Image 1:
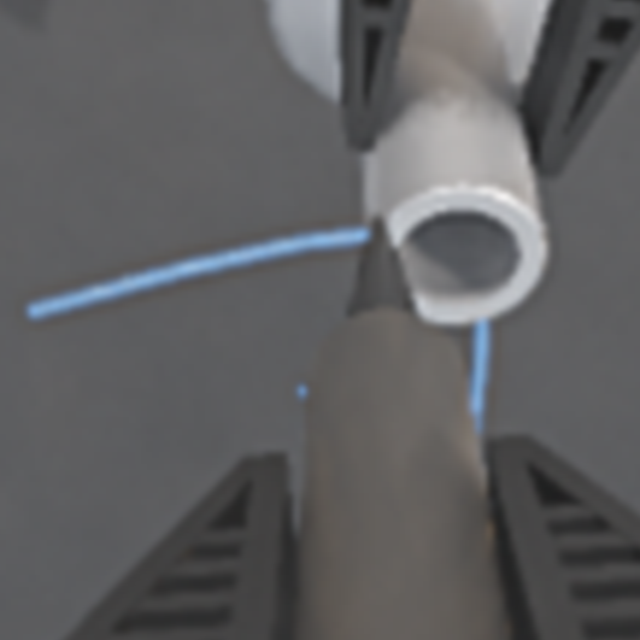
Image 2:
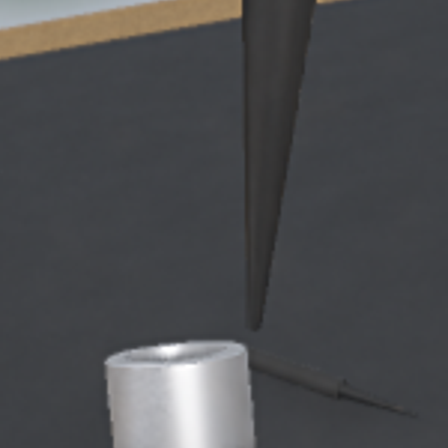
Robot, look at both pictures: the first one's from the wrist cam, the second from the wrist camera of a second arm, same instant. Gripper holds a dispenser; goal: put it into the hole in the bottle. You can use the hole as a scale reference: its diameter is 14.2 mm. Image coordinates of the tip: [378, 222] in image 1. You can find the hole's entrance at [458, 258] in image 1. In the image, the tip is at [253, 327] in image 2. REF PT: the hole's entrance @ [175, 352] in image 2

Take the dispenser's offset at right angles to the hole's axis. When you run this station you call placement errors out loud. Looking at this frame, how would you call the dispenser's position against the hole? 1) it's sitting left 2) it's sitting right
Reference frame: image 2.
2
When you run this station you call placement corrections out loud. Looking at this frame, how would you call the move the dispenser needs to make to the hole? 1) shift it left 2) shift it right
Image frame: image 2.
1
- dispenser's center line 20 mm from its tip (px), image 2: [264, 182]
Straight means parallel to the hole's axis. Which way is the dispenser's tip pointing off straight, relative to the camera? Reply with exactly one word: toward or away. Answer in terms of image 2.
away
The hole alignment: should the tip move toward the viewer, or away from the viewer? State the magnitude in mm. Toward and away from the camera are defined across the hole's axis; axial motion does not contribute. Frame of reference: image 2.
5.3 mm away
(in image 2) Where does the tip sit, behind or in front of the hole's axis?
in front
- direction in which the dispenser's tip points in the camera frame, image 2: [0.01, 0.88, 0.47]
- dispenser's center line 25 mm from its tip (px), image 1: [382, 293]
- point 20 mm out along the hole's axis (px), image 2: [160, 207]
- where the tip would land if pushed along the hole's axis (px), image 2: [255, 350]
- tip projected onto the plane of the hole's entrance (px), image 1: [376, 205]
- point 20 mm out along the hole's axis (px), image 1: [475, 377]
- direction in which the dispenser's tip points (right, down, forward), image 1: [0.08, -0.25, 0.96]
